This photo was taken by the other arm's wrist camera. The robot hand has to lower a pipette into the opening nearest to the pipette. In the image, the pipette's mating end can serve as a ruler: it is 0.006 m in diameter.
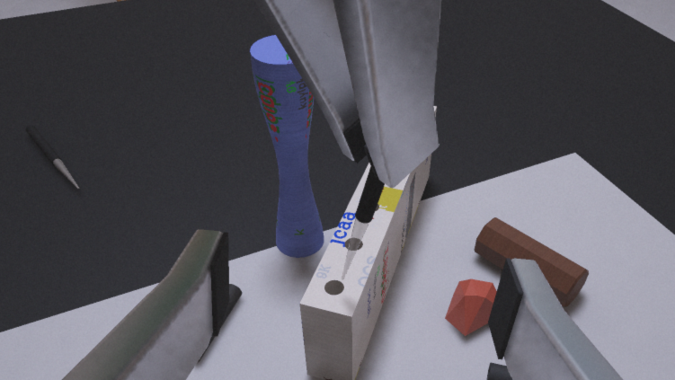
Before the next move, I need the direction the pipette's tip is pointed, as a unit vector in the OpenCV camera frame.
[-0.24, 0.67, 0.71]
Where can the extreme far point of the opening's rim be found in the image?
(334, 280)
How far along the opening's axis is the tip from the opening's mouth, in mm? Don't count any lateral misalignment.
10.5 mm
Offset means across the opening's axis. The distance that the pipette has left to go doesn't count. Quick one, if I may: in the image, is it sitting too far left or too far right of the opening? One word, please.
right
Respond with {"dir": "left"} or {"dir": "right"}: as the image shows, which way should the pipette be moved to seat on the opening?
{"dir": "left"}
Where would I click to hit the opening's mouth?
(334, 287)
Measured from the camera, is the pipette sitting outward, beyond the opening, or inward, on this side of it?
Inward
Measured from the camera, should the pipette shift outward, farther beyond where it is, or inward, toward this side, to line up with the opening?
Outward
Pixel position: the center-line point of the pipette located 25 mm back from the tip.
(355, 242)
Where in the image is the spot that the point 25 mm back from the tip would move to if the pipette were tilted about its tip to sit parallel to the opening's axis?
(341, 239)
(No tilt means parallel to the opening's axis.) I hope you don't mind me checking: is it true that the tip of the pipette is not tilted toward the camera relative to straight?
Yes
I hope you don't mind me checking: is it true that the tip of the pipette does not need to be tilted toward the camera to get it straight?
No
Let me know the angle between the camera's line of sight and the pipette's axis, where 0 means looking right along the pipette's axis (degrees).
40
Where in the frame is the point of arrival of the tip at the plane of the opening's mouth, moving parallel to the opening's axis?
(342, 294)
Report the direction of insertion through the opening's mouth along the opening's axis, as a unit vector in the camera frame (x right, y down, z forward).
[-0.01, 0.72, 0.70]
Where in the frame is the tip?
(342, 278)
